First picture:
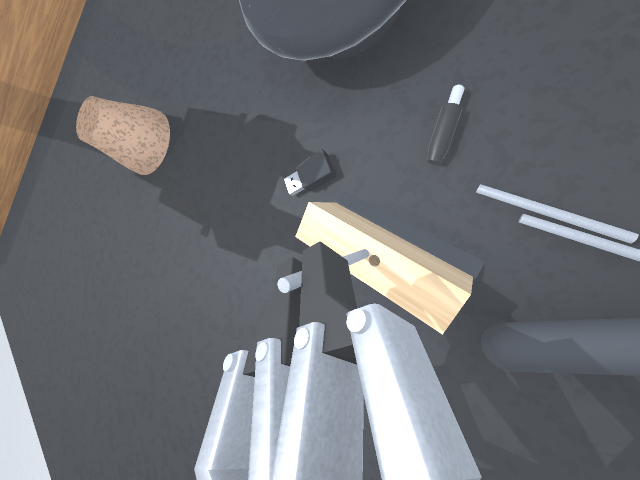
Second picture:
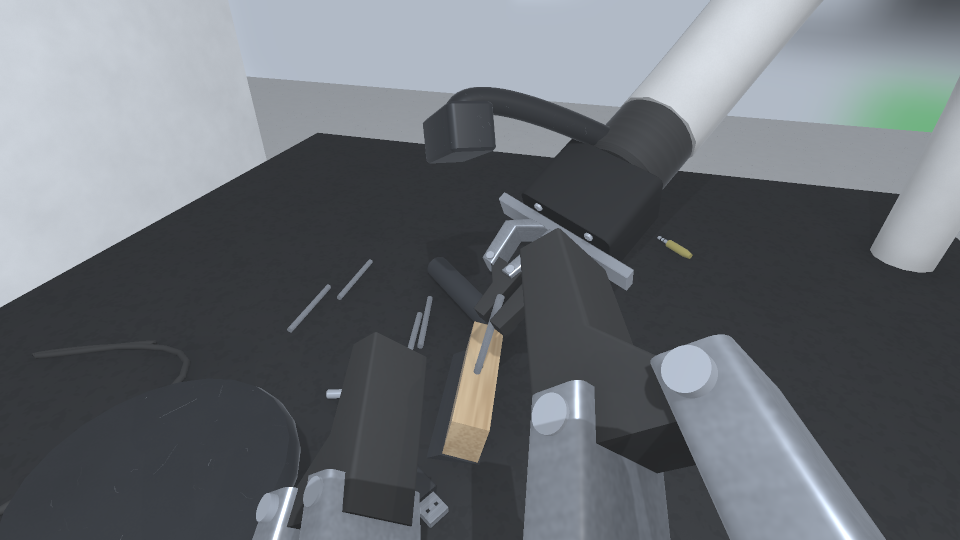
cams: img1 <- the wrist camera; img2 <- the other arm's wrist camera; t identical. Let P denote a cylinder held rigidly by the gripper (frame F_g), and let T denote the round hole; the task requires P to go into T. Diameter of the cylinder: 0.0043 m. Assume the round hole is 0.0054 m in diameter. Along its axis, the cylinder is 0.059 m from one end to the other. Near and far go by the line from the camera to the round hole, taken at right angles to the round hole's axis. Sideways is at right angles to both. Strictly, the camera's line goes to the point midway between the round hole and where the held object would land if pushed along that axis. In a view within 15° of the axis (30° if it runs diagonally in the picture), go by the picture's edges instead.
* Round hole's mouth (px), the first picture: [374, 260]
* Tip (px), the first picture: [364, 253]
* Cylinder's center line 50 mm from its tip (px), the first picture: [301, 278]
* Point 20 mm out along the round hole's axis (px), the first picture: [356, 269]
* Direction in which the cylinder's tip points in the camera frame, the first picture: [0.53, -0.10, 0.84]
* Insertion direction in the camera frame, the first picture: [0.53, -0.10, 0.84]
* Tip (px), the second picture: [477, 371]
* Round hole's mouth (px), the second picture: [479, 365]
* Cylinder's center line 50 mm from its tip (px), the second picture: [496, 308]
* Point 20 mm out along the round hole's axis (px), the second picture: [486, 342]
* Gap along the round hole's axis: 0.1 mm
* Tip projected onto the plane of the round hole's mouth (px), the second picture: [477, 371]
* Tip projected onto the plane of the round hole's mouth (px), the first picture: [364, 253]

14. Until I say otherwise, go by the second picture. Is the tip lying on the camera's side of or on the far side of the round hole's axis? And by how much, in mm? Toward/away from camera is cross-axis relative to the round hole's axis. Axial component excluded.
Camera's side, 5.5 mm

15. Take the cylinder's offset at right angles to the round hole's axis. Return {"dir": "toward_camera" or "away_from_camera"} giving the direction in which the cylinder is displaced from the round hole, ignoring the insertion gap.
{"dir": "toward_camera"}

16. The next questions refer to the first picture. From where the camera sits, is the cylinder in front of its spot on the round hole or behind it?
behind
